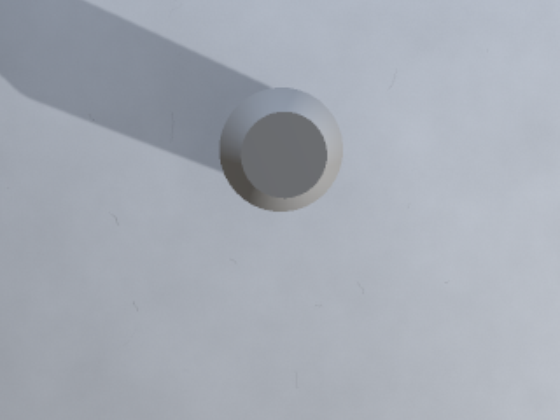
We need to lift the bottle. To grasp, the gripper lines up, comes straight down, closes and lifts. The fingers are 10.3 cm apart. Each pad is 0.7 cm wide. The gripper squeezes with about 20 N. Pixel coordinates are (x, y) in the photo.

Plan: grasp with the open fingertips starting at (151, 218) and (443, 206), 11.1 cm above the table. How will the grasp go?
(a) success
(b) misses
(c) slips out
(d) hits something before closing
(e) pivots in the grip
b
